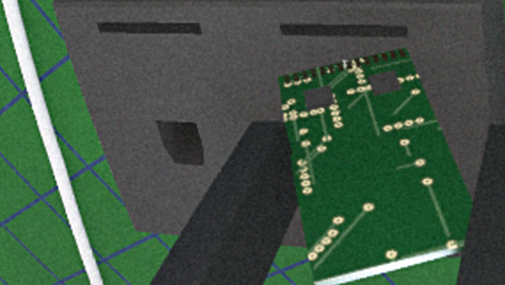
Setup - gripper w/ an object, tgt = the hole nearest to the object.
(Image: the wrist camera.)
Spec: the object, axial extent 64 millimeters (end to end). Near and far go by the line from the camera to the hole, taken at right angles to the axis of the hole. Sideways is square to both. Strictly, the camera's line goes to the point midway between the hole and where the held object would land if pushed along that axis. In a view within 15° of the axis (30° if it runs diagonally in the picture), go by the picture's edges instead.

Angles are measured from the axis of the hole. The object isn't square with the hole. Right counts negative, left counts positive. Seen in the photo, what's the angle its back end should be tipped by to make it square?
20°
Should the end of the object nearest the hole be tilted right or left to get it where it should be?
right
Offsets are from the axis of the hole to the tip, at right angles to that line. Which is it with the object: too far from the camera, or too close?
Too far from the camera, 1.0 mm.
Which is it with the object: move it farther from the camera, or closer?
Move it closer to the camera, 1.0 mm.
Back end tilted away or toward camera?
toward
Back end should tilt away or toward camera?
away
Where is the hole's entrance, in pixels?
(342, 30)
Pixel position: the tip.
(342, 64)
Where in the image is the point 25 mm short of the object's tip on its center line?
(360, 127)
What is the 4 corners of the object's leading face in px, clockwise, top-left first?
(277, 76), (406, 46), (407, 52), (279, 82)
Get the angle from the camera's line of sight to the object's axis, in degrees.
31
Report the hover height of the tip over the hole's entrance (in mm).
10.0
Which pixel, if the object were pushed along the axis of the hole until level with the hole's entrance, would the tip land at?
(354, 40)
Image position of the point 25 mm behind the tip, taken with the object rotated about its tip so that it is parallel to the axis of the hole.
(309, 133)
